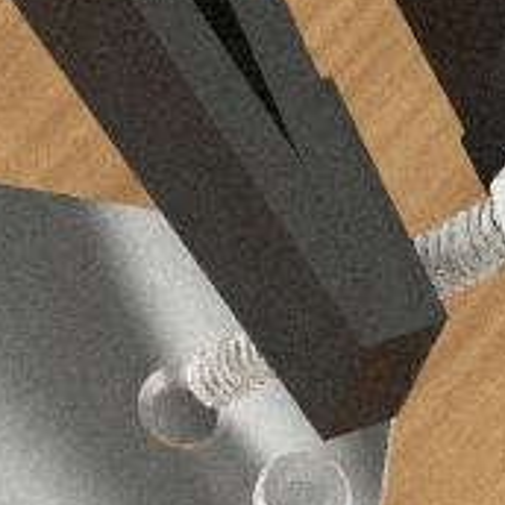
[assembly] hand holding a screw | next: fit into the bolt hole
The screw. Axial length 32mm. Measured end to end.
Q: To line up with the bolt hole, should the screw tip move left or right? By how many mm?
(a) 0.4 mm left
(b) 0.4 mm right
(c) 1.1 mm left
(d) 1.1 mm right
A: c

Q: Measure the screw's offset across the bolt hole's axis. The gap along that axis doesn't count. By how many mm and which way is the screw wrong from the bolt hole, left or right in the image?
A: 1.1 mm right

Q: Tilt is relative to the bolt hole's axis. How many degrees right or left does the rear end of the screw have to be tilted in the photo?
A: 31° left.

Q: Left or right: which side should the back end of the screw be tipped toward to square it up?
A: Left

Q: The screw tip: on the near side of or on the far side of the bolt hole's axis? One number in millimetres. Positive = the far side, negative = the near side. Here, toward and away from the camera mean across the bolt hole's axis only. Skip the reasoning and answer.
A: 0.6

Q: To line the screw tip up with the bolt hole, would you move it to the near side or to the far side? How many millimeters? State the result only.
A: Near side, 0.6 mm

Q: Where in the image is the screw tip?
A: (209, 381)

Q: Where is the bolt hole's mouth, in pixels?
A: (186, 405)

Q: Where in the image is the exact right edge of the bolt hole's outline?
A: (221, 413)

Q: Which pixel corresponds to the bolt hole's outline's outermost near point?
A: (179, 436)

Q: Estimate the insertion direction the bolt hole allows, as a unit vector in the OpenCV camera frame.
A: [0.03, 0.37, 0.93]

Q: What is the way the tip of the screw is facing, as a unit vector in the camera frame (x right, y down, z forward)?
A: [-0.48, 0.21, 0.85]

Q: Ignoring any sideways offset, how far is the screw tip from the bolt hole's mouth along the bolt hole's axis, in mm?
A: 2.8 mm

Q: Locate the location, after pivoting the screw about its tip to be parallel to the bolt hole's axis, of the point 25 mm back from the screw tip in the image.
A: (263, 157)

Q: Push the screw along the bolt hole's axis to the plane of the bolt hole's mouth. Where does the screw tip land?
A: (204, 401)
